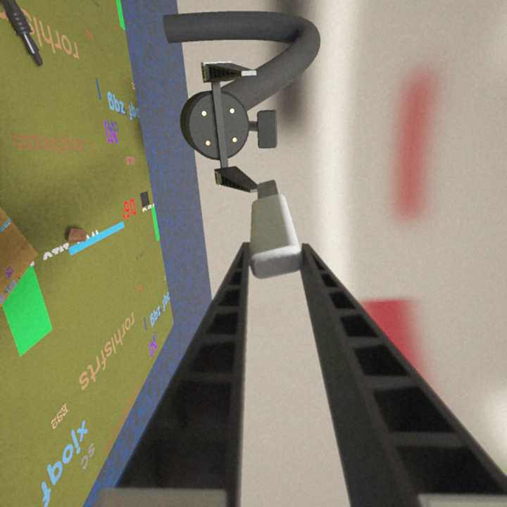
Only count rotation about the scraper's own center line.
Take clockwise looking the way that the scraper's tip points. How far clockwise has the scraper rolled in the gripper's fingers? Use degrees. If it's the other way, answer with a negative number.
-16
